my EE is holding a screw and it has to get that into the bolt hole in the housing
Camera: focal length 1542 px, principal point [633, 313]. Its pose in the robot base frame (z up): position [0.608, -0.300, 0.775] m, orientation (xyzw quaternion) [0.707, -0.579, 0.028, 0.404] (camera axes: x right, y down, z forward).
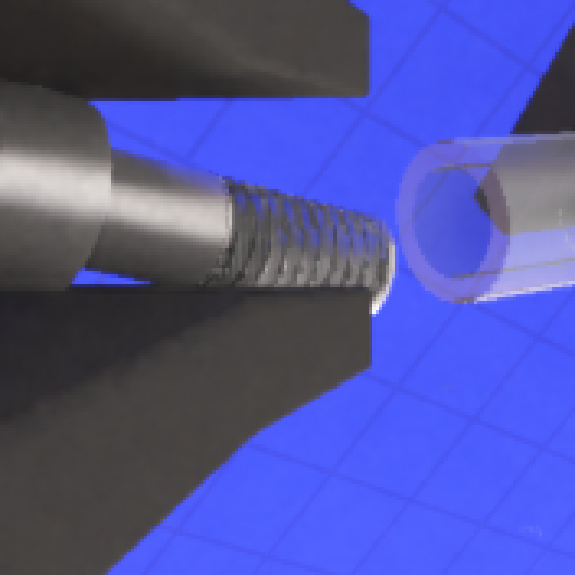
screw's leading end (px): [363, 269]
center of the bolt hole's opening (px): [451, 222]
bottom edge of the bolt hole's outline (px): [459, 278]
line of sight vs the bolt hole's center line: 47°
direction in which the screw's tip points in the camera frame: [0.67, 0.16, 0.72]
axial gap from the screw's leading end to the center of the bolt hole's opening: 10.3 mm
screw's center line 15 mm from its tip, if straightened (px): [178, 295]
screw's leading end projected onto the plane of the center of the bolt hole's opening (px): [469, 254]
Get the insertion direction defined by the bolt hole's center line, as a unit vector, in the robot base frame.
[0.00, -0.97, -0.25]
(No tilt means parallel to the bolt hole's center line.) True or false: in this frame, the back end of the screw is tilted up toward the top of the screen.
True
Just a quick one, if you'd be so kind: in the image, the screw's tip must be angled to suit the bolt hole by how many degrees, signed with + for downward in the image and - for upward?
-17°
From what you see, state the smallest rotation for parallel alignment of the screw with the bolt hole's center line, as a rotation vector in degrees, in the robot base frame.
[11, -3, 13]
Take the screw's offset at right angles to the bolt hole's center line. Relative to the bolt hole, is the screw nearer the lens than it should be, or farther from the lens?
Nearer
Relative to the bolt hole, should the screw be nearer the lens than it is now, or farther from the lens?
Farther
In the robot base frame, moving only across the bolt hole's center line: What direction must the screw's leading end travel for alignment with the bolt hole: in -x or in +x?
+x
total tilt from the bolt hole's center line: 17°
